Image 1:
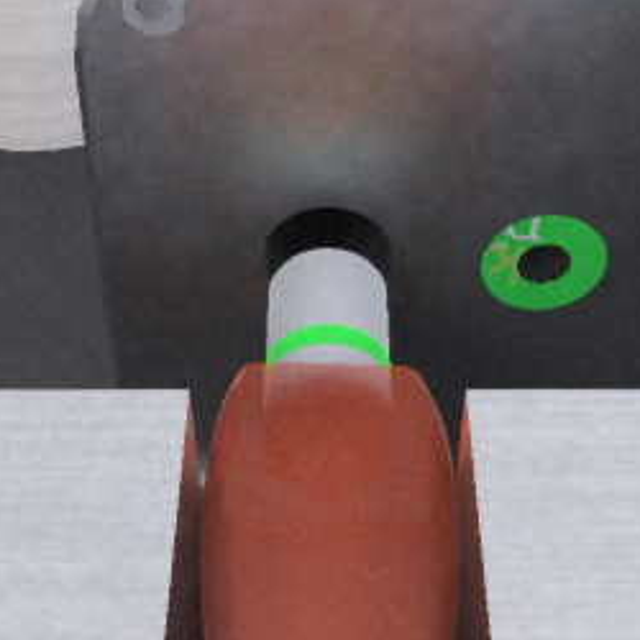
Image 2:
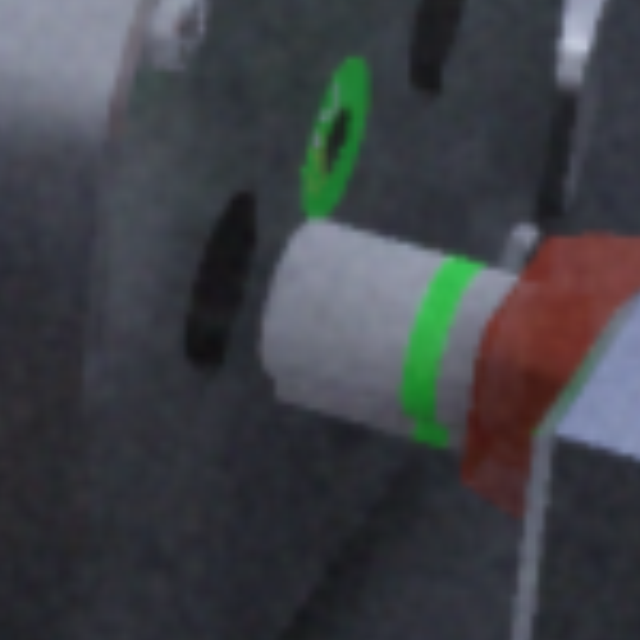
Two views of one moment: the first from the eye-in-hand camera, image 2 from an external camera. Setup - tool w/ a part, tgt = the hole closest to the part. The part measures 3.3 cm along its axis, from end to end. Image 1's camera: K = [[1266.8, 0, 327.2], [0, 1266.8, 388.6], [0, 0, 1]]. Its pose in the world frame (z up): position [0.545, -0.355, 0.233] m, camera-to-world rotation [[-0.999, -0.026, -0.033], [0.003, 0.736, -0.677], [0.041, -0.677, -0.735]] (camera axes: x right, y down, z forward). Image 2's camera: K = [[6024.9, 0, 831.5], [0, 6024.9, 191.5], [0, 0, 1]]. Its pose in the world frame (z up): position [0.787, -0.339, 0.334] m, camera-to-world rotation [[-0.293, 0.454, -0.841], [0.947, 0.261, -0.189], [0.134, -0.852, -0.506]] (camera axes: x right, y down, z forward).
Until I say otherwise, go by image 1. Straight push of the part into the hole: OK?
Yes. It's lined up and straight, so guide it straight in.
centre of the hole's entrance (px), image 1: (327, 257)
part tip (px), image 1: (327, 290)
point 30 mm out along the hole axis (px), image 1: (329, 608)
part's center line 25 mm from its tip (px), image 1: (327, 587)
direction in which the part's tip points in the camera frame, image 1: [0.00, -0.74, 0.68]
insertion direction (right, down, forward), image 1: [0.00, -0.74, 0.68]
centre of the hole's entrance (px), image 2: (221, 280)
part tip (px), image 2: (290, 296)
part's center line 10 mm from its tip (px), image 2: (475, 349)
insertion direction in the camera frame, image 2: [-0.95, -0.26, 0.19]
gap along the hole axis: 3.7 mm
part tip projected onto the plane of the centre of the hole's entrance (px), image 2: (222, 277)
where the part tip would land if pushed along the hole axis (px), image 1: (327, 255)
